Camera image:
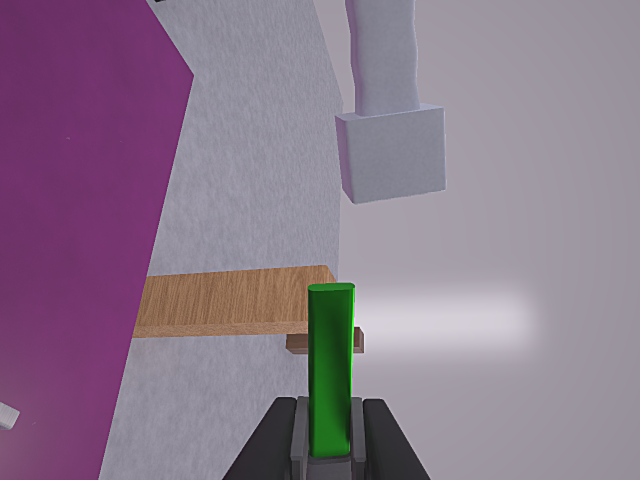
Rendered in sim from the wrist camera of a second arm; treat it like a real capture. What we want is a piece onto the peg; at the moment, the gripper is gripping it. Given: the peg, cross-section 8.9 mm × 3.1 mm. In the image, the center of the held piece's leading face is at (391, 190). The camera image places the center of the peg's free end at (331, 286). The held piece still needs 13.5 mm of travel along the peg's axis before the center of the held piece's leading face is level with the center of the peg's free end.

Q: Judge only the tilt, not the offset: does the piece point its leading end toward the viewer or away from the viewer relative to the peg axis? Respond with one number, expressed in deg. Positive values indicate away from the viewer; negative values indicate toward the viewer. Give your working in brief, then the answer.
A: If it were straight, the piece would be seen about 76° from end-on
It's seen about 75° from end-on
Its back end leans 76 - 75 = 1° toward the viewer, so its leading end points away from the viewer
Answer: 1
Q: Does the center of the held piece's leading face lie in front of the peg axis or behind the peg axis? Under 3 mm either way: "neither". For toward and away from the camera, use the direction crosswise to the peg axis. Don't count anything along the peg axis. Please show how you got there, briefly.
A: Leading end at (391, 190), peg at (331, 286)
Gap along the axis ≈ 13.5 mm
Pushed straight on, it lands at (388, 248)
Its miss has a component of 39.9 px away from the viewer
Scale that way ≈ 1.91 px/mm
Offset = 39.9 / 1.91 = 20.9 mm
Answer: behind
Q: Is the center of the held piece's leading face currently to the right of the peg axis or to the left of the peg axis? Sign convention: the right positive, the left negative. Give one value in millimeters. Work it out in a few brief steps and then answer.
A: Leading end at (391, 190), peg at (331, 286)
Gap along the axis ≈ 13.5 mm
Pushed straight on, it lands at (388, 248)
Its miss has a component of 54.8 px to the right
Scale that way ≈ 4.89 px/mm
Offset = 54.8 / 4.89 = 11.2 mm
Answer: 11.2
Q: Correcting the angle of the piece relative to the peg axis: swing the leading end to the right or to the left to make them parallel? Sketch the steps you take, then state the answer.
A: Leading end at (391, 190)
30 mm back along its center line: (381, 39)
If it were straight, that would be at (400, 38)
The difference has a component of 18.8 px to the left
At about 5.23 px/mm, that's 18.8 / 5.23 = 3.6 mm
Its back end leans asin(3.6 / 30) = 7° that way, so its leading end points to the right
Answer: left
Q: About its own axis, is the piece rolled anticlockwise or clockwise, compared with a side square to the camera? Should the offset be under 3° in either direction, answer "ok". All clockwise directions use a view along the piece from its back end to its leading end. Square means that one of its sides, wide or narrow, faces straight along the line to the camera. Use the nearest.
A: anticlockwise
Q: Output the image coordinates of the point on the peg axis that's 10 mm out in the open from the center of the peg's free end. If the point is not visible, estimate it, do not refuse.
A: (332, 235)
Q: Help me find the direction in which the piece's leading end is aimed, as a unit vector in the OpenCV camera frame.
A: [0.12, 0.93, 0.35]
